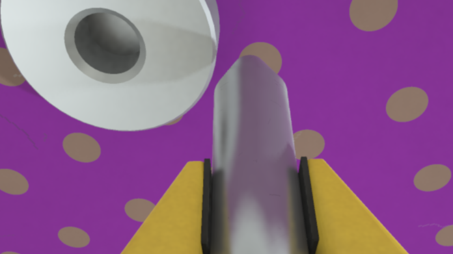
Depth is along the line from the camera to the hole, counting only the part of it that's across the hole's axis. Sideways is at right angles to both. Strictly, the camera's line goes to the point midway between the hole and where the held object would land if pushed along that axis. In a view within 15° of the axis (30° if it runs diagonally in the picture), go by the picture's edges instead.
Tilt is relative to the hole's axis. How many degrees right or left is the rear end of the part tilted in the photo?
6.6° right.
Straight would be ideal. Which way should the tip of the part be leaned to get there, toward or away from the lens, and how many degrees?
Away from the lens, 10.7°
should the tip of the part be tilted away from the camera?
yes
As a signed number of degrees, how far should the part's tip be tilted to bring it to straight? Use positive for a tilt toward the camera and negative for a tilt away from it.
-10.7°
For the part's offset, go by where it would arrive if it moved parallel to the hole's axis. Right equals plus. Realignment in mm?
-30.3 mm
